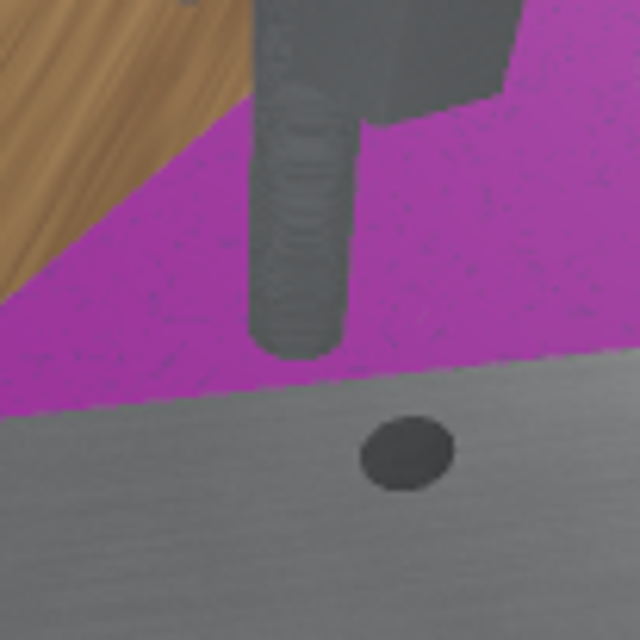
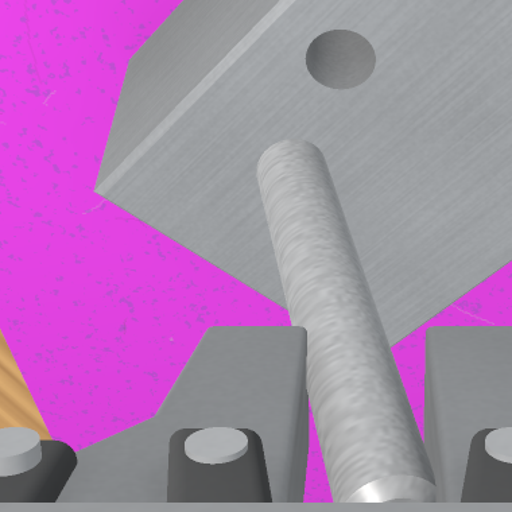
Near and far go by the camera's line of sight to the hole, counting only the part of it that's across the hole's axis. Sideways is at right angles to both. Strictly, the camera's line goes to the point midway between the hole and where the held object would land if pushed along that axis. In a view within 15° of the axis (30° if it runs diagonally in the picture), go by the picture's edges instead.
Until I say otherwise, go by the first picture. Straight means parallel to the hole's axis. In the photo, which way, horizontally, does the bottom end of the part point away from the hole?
Left
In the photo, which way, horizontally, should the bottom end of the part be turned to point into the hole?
Right
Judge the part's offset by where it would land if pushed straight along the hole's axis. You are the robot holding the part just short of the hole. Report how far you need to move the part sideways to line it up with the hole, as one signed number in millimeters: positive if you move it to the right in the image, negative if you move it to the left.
+6.8 mm
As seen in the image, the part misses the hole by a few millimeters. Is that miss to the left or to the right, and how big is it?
To the left, 6.8 mm
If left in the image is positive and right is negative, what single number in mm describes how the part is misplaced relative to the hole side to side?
+6.8 mm
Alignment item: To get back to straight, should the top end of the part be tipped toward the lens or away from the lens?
The top end should be tipped 5° away from the lens.
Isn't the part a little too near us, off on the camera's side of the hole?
No
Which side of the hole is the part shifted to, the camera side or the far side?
The far side, 3.3 mm.
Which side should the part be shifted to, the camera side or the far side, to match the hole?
The camera side, 3.3 mm.
